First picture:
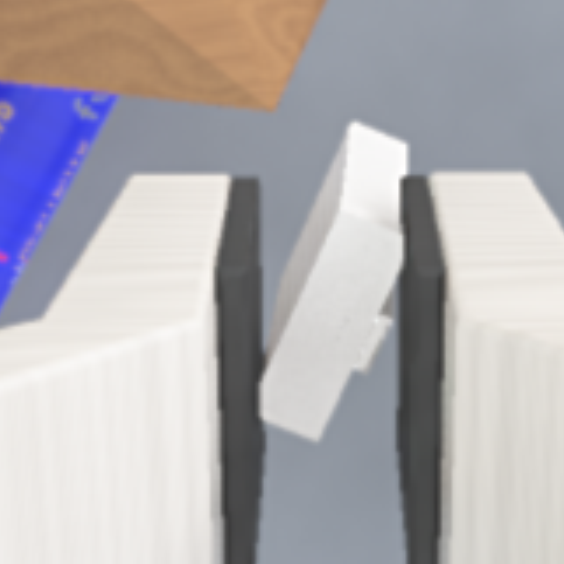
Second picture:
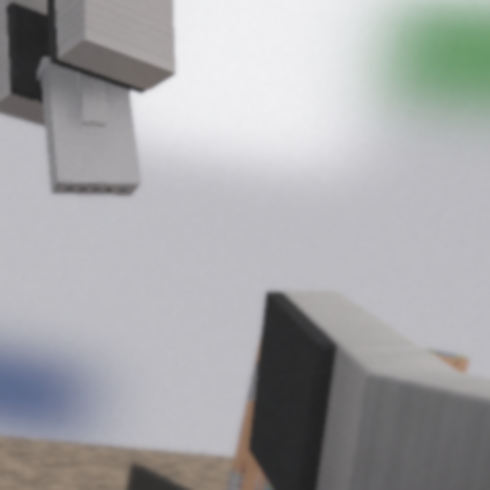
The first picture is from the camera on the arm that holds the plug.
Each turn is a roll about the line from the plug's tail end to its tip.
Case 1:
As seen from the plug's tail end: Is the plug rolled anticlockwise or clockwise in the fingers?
Clockwise
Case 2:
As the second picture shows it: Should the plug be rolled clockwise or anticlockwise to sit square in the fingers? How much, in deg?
23 deg clockwise
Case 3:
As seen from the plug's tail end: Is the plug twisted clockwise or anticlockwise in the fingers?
Clockwise
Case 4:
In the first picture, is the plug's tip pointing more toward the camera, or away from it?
Away
